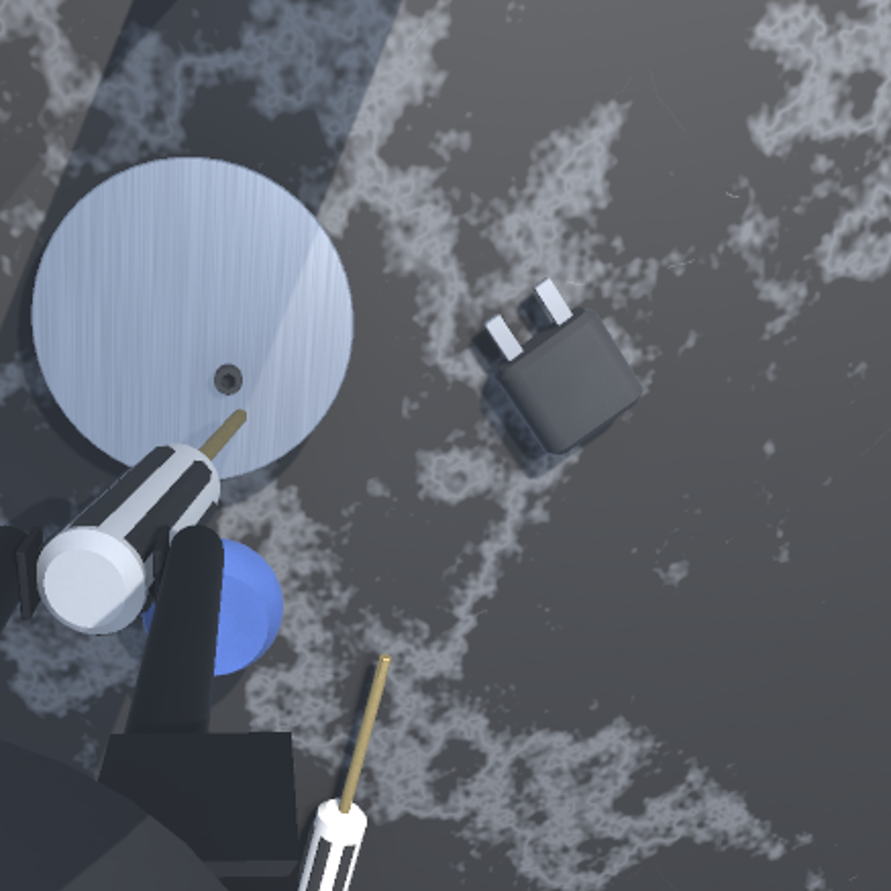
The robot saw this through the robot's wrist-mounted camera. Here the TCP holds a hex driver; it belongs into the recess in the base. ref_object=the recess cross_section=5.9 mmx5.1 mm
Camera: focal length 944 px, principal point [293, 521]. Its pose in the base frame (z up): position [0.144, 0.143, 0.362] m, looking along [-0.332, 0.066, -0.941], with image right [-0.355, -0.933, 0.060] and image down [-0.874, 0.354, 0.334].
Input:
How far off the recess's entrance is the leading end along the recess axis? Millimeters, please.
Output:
Unclear when looking along the axis: probably 0 to 24 mm. A look from the side would settle it.

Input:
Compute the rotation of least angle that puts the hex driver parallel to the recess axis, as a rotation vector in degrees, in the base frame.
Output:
[11, -4, 0]

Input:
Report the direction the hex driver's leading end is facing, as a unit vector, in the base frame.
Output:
[-0.07, -0.20, -0.98]

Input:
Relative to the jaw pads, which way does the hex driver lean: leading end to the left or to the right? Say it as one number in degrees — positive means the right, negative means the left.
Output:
10.7

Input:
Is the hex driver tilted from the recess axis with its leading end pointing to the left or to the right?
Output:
right

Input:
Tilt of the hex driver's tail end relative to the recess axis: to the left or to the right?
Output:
left
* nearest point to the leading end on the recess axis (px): [228, 390]

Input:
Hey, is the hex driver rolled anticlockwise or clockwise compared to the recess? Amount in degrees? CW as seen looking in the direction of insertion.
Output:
Unclear from this view: probably between 7.0 degrees clockwise and 26.0 degrees anticlockwise. A closer look or another angle would help.

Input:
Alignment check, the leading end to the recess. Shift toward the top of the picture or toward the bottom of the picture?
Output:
up

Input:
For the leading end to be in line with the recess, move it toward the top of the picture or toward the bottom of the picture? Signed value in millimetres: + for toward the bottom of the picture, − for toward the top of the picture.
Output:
-8.6

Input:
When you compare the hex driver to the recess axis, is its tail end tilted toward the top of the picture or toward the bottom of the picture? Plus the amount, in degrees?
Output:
0.0 degrees
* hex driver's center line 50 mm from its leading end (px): [205, 454]

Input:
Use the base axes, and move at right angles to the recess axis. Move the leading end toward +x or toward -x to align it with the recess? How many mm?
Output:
+x, 9.5 mm
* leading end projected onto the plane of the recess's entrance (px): [240, 405]
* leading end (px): [240, 415]
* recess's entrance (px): [228, 381]
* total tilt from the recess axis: 12.1 degrees
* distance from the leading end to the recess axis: 9.6 mm
